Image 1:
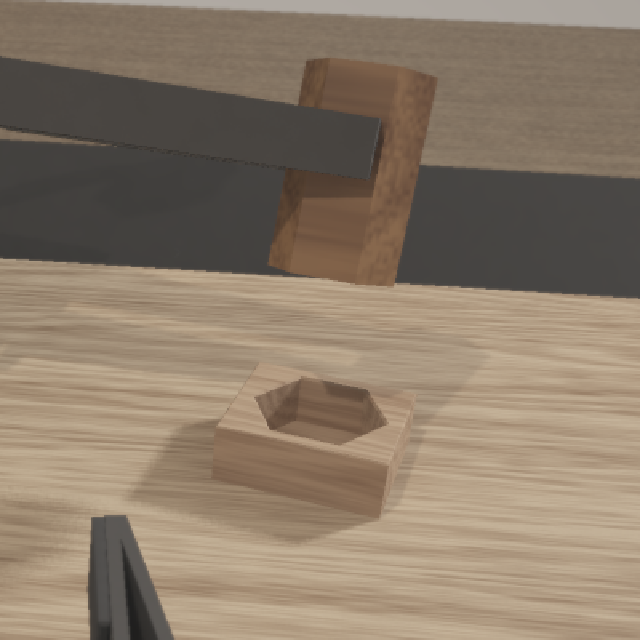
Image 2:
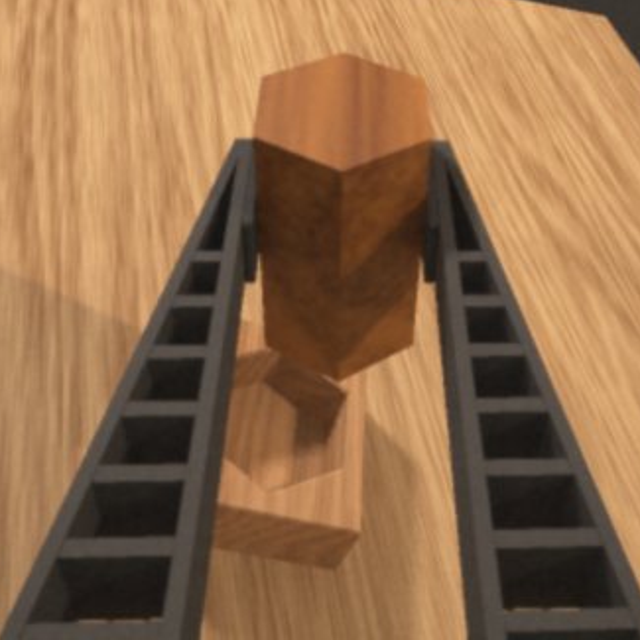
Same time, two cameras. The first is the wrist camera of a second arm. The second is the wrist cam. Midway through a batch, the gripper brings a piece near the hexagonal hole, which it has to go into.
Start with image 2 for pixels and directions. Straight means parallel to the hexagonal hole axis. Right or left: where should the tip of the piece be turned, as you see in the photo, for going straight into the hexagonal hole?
left

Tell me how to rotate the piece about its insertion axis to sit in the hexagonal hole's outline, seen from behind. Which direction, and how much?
Clockwise, 2 degrees

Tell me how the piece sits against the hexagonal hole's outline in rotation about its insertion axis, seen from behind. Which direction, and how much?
Counterclockwise, 2 degrees

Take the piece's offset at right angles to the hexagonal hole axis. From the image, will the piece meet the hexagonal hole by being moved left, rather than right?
Yes

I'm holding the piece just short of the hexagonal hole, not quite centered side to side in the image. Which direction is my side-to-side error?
Rightward.

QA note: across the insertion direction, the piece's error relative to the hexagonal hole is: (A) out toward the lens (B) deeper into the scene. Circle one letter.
A

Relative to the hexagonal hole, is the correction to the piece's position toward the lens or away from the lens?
Away from the lens
